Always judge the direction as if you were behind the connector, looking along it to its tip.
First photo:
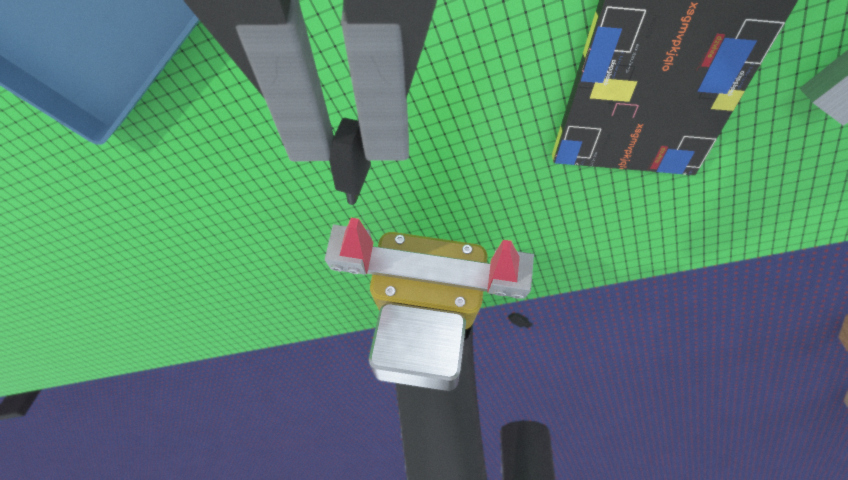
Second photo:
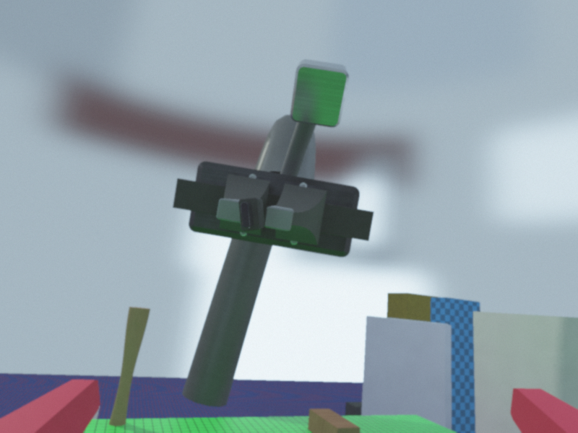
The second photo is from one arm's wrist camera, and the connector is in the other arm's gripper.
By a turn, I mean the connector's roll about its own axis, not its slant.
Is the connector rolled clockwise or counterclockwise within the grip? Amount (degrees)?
clockwise, 15°
